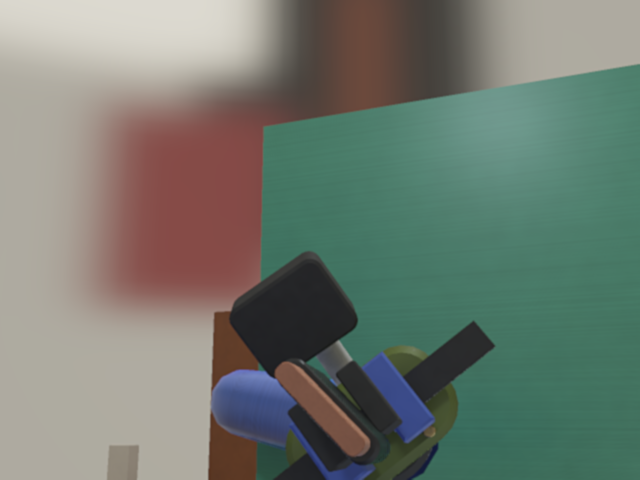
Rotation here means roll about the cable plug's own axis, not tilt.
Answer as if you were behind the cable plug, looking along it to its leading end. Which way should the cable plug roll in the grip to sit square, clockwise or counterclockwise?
Counterclockwise
